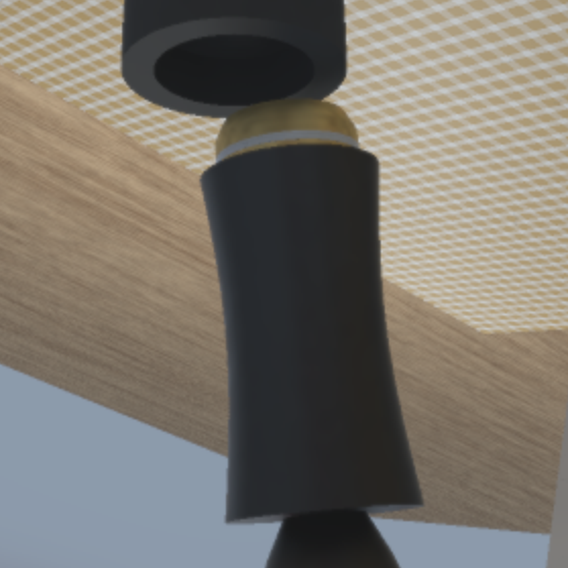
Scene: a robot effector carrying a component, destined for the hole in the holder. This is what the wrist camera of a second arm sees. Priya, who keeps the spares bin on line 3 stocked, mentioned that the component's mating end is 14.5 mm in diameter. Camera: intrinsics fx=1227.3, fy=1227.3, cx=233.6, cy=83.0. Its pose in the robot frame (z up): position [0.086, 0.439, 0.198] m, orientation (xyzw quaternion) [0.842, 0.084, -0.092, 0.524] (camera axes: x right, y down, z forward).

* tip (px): [284, 121]
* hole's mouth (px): [234, 72]
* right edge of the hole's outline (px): [314, 71]
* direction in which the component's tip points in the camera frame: [-0.08, -0.92, 0.37]
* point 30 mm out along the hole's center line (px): [234, 371]
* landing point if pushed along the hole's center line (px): [283, 90]
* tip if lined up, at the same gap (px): [234, 104]
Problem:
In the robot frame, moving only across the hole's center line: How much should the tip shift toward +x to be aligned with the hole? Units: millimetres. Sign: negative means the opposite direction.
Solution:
-5.2
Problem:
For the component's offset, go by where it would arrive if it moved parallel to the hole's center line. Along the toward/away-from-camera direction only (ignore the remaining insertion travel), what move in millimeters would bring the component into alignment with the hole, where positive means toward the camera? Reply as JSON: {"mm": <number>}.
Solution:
{"mm": 4.3}
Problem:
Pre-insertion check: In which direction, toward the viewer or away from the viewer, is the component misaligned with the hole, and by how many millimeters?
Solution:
Away from the viewer, 4.3 mm
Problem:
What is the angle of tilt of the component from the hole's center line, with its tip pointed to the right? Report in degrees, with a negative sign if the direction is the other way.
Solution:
-4.6
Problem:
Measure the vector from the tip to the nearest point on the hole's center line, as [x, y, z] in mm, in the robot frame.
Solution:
[-5.2, 4.0, 1.3]
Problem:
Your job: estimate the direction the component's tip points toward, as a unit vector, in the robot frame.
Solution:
[-0.32, 0.06, -0.94]
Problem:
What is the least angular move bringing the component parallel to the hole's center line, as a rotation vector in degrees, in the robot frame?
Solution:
[-4, -5, 1]
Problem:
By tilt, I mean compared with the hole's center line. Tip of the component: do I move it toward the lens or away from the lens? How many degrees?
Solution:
Away from the lens, 3.9°
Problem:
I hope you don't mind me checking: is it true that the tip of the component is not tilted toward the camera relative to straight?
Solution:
No
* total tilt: 6.0°
